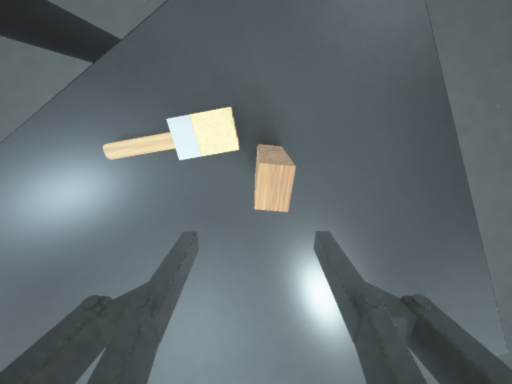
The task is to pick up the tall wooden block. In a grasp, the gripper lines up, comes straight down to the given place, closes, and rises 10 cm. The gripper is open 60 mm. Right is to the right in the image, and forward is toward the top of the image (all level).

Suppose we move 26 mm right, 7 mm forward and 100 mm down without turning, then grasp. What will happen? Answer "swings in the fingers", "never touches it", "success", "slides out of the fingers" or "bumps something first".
success

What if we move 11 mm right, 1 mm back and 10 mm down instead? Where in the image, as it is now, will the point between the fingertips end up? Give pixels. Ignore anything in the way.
(275, 231)

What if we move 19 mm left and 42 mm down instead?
(228, 205)
